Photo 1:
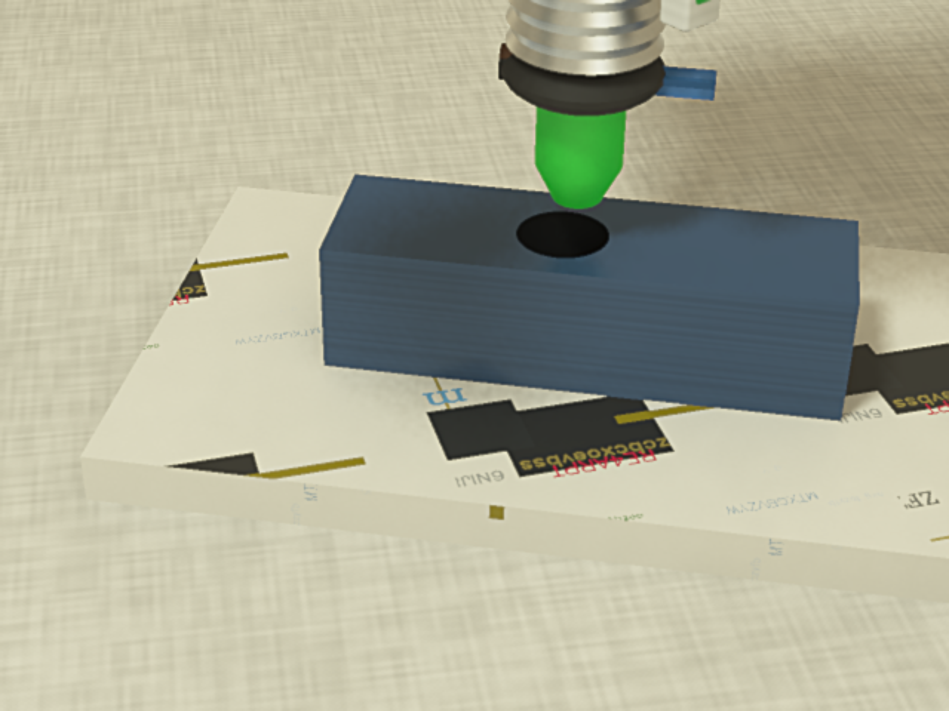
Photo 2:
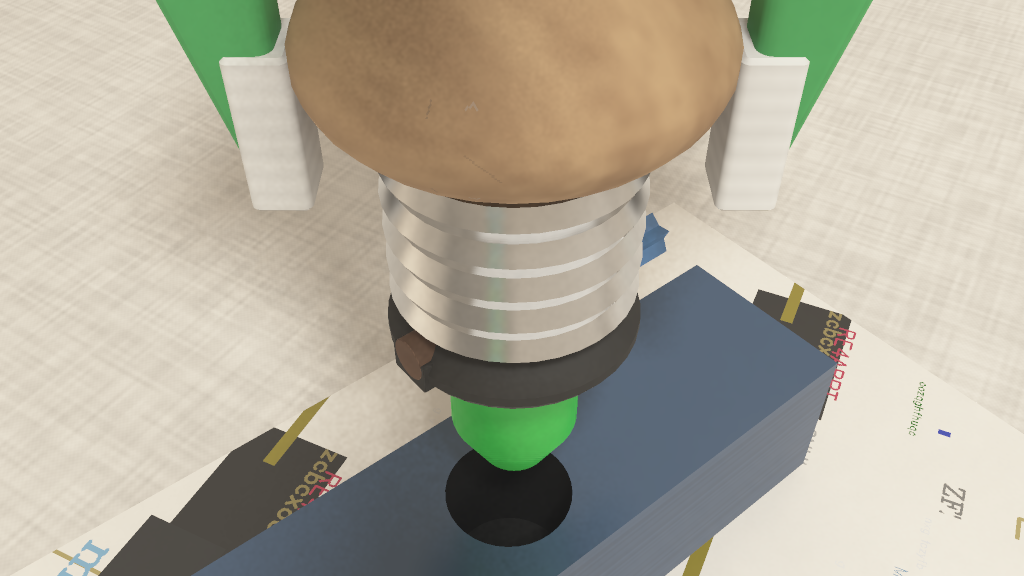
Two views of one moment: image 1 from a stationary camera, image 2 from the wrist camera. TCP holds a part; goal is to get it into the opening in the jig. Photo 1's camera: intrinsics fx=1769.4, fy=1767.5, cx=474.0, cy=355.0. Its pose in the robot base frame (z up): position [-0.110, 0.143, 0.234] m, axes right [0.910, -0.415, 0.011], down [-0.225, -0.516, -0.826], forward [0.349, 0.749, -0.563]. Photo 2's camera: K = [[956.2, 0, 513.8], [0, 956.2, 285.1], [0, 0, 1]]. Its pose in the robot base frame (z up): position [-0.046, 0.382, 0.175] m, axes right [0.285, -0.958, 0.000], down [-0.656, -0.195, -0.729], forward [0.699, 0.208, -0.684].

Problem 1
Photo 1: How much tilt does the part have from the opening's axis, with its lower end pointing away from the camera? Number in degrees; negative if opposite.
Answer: 0
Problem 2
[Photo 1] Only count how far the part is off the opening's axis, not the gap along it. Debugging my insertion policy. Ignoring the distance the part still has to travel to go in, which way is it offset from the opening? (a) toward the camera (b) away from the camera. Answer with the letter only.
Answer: b
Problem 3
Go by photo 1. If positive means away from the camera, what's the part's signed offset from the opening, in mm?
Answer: +1.3 mm
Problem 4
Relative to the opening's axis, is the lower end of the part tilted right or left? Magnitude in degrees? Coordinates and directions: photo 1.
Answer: 0°
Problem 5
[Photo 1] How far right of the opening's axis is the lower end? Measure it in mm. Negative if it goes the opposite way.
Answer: 2.4
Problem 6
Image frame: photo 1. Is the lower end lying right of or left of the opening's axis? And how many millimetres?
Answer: right, 2.4 mm
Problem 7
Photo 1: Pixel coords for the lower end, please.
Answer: (577, 196)
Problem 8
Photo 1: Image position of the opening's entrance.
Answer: (562, 234)
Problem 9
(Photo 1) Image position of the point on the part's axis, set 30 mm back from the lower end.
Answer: (584, 52)
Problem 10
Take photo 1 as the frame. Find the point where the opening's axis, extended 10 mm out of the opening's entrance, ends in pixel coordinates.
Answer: (564, 189)
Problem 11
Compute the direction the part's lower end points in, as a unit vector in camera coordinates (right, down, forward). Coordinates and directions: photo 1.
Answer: [-0.01, 0.83, 0.56]
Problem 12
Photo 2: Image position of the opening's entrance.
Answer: (508, 490)
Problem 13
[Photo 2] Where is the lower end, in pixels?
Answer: (514, 442)
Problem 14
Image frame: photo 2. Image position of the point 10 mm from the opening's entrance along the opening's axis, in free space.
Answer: (508, 448)
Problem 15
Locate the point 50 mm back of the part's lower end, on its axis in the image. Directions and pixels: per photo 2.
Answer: (514, 146)
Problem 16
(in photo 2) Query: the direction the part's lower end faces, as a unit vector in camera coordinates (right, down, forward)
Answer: [0.00, 0.73, 0.68]
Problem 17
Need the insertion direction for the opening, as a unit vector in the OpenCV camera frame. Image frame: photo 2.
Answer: [0.00, 0.73, 0.68]
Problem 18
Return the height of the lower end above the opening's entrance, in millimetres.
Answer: 7.8 mm
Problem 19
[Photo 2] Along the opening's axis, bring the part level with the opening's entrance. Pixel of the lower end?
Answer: (514, 475)
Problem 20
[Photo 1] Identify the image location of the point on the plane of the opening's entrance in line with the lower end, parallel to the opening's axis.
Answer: (575, 231)
